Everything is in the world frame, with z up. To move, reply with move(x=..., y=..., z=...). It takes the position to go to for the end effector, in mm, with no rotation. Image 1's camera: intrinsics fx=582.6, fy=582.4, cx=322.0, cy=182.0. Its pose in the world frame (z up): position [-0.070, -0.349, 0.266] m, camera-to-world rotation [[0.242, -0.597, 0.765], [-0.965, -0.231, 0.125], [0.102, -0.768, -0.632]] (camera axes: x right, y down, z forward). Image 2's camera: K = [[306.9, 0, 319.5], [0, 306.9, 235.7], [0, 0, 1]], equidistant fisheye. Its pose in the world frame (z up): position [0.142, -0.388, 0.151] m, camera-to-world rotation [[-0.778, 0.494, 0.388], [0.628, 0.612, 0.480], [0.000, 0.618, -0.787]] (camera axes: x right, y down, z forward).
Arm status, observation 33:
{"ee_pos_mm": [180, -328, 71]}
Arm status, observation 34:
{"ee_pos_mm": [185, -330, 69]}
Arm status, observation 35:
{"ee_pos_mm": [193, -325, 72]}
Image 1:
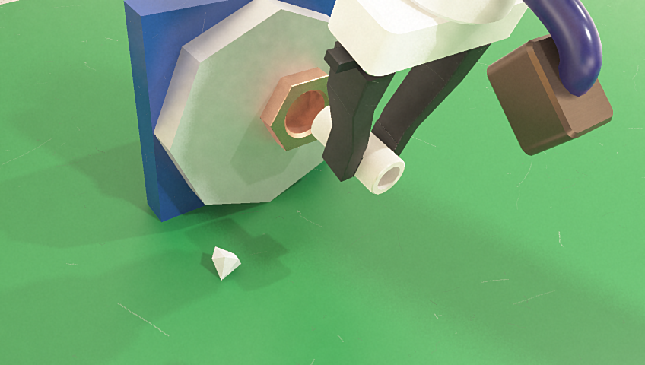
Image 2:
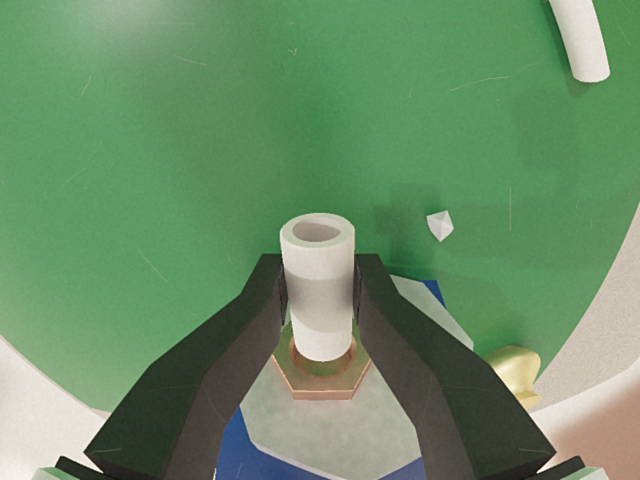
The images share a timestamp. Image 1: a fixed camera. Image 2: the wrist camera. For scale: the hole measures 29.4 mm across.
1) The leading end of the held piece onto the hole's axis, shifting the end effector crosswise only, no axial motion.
move(x=193, y=-325, z=65)
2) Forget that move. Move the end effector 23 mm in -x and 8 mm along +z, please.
move(x=170, y=-325, z=80)
